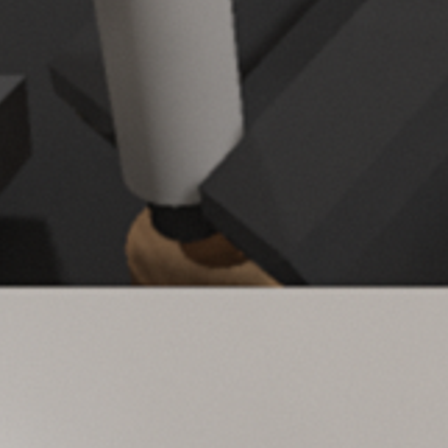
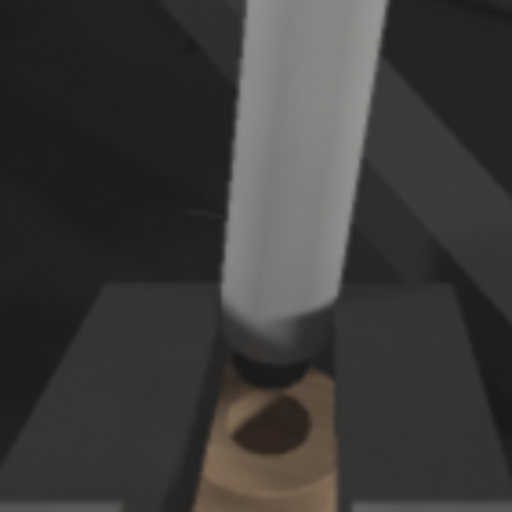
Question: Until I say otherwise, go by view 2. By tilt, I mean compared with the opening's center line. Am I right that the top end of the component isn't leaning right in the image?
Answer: No
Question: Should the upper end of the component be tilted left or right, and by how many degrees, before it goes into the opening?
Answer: Left, 3 degrees
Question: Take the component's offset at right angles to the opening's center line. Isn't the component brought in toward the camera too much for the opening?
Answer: No
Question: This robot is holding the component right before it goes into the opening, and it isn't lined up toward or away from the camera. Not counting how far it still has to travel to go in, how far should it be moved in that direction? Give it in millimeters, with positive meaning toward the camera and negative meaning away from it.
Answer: +4.1 mm
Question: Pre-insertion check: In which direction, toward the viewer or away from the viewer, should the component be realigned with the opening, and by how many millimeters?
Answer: Toward the viewer, 4.1 mm
